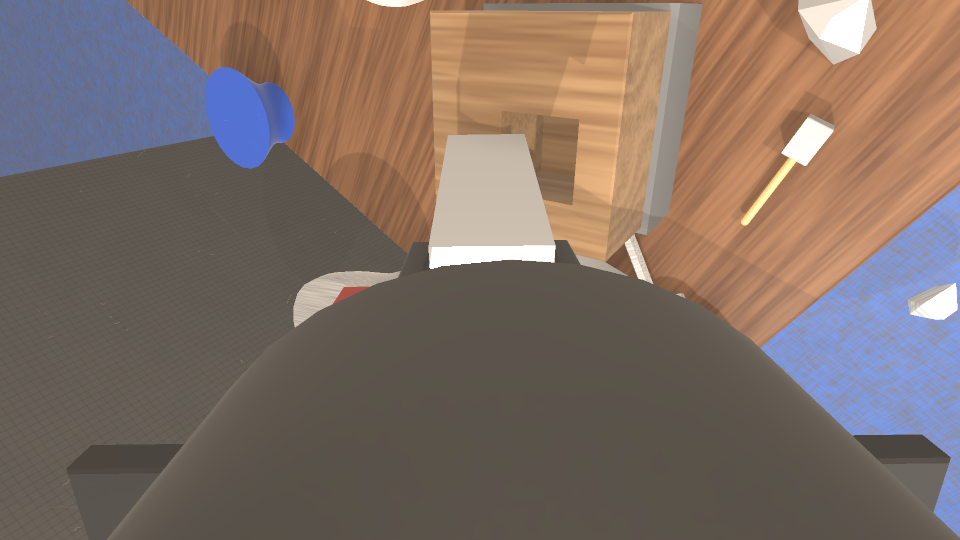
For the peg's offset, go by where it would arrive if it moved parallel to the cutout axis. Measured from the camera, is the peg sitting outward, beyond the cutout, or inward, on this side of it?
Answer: Outward
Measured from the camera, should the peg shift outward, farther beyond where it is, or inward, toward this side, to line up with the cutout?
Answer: Inward
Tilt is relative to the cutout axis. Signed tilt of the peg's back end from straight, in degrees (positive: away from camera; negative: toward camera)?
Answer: -28°
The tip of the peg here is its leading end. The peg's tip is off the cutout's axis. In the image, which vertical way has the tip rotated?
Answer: Up
